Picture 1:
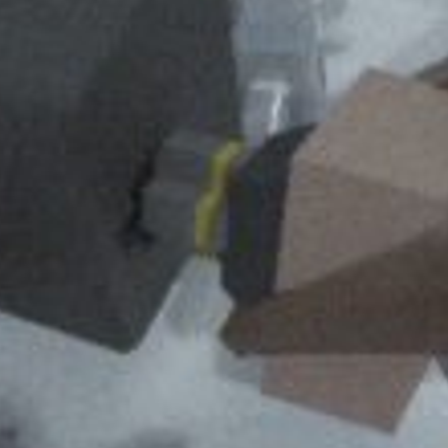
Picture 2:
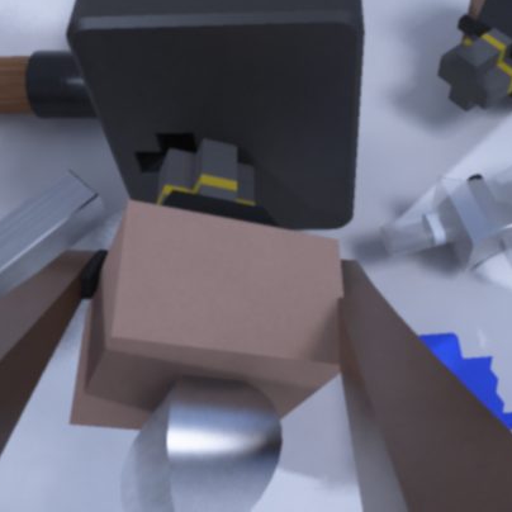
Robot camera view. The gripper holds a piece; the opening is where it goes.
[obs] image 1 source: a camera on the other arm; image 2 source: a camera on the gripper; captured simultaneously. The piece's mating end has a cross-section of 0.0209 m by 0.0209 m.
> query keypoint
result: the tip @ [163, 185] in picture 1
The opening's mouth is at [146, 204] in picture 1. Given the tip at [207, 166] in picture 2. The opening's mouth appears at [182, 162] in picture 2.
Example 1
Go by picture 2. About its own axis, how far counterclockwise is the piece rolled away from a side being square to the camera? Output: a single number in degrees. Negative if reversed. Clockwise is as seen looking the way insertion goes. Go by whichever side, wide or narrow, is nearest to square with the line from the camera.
-15
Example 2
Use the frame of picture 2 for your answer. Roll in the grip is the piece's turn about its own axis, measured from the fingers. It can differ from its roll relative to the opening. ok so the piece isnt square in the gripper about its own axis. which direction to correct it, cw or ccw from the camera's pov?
ccw
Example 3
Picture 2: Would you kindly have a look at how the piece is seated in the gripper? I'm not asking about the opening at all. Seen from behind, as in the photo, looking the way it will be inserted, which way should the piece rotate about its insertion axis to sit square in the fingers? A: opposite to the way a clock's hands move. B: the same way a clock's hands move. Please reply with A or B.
A
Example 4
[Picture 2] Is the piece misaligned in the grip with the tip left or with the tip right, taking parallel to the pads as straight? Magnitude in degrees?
2° left
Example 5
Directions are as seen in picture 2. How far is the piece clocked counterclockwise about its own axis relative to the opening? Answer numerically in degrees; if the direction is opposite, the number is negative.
-25
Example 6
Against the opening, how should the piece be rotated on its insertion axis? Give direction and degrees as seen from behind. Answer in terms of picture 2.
Anticlockwise 25°
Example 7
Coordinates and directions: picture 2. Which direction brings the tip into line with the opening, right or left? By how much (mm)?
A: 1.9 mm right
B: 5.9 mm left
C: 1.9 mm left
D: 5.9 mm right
B
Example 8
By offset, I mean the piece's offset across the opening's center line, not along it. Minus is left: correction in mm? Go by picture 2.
-5.9 mm
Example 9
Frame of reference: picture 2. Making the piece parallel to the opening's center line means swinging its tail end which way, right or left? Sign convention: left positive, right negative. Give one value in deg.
+2
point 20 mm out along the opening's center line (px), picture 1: [245, 236]
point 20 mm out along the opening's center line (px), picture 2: [173, 233]
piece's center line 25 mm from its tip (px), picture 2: [203, 257]
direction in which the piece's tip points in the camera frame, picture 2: [-0.03, -0.82, 0.57]
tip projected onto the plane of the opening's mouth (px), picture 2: [207, 164]
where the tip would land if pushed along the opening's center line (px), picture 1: [161, 184]
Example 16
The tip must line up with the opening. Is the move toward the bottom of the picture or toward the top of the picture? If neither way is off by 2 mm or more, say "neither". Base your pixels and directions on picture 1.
down
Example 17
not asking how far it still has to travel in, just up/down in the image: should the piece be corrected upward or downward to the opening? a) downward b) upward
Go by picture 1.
a
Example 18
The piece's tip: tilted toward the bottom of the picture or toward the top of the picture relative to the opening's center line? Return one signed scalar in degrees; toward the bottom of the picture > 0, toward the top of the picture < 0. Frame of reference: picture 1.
+1
